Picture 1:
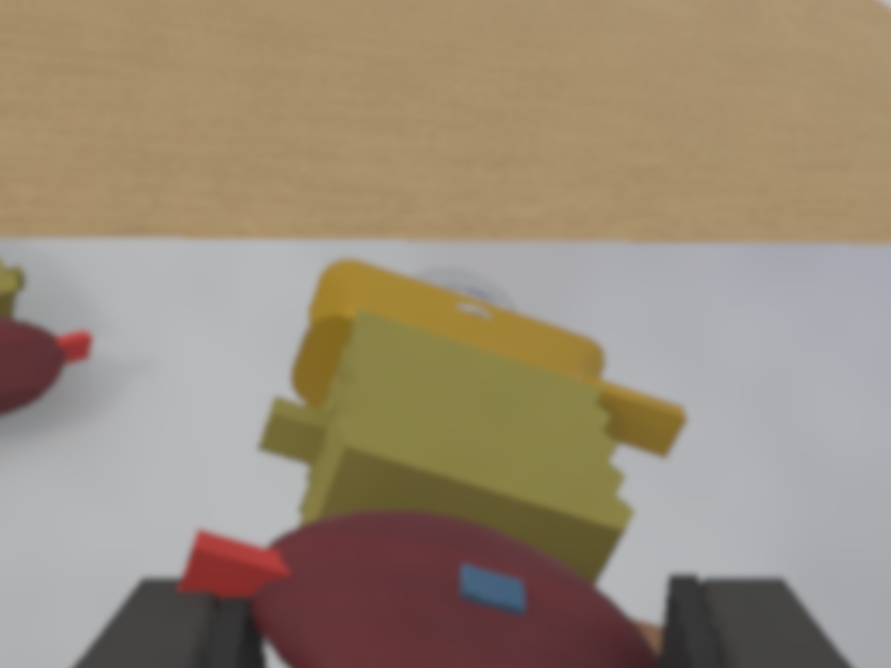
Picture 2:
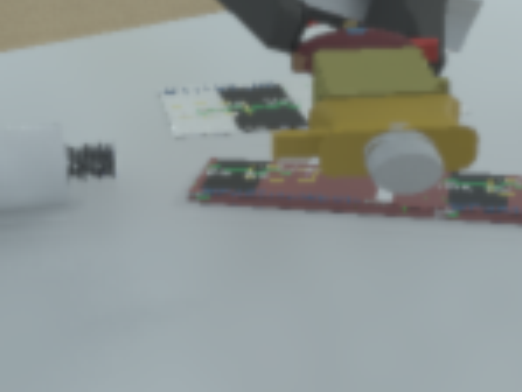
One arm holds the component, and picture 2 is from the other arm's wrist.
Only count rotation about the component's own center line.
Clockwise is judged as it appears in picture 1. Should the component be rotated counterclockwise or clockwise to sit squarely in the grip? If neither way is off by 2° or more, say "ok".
Counterclockwise
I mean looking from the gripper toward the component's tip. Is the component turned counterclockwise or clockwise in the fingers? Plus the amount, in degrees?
Clockwise, 20°
